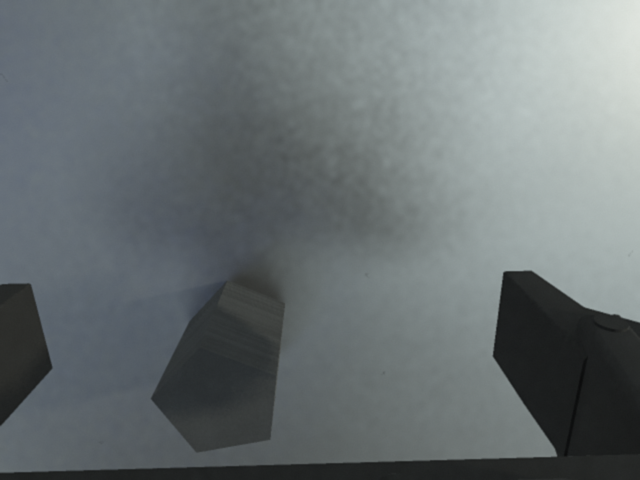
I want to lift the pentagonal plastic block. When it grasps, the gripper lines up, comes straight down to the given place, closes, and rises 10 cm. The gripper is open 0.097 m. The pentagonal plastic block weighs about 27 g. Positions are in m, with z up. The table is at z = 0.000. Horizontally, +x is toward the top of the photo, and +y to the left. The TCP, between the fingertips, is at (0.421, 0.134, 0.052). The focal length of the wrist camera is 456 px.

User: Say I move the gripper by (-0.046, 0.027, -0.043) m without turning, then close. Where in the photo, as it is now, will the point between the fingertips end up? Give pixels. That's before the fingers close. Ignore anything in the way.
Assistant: (205, 377)

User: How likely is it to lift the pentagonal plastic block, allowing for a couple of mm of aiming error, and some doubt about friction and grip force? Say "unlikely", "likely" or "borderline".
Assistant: likely

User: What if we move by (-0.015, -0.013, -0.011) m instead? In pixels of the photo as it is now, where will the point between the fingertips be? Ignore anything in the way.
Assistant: (331, 350)
